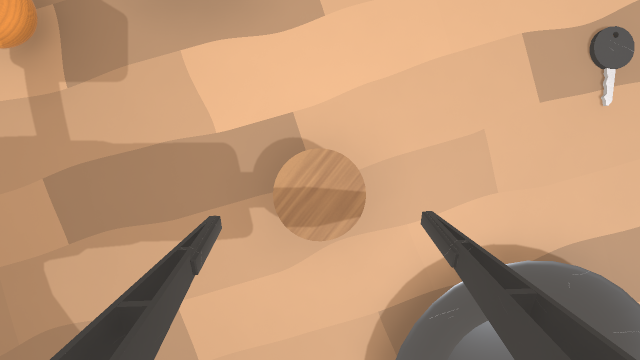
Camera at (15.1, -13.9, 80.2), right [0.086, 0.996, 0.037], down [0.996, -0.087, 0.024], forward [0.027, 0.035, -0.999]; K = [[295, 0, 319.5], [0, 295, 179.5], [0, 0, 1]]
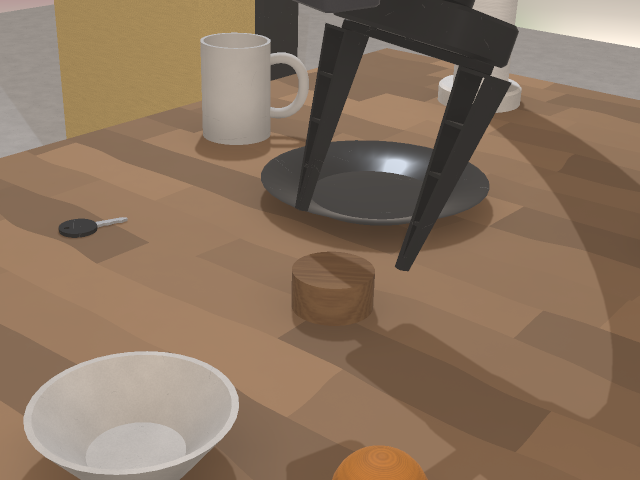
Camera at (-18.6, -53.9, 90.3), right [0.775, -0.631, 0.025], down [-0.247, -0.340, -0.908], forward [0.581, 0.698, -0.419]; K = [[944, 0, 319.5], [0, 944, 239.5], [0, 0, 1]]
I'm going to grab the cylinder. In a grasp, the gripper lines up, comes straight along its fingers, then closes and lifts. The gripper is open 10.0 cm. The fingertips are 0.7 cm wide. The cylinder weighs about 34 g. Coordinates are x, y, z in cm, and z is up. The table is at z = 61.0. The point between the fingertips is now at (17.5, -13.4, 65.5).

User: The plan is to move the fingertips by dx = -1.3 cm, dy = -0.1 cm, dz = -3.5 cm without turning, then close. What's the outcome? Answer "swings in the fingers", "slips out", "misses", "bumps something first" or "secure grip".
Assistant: secure grip

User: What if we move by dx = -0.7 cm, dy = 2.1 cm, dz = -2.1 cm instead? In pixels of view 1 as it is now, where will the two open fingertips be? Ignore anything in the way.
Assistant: (268, 199) and (442, 196)

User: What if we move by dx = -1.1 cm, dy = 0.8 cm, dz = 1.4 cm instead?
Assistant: (227, 201) and (447, 196)
